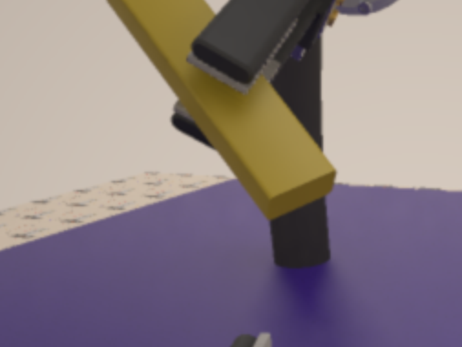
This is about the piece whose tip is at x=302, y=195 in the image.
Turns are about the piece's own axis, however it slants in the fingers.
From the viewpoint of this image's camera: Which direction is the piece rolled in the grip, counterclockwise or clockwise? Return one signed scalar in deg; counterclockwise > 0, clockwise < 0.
16

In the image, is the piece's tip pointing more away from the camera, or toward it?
toward

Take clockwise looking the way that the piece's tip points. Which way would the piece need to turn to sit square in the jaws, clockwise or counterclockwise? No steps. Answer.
counterclockwise
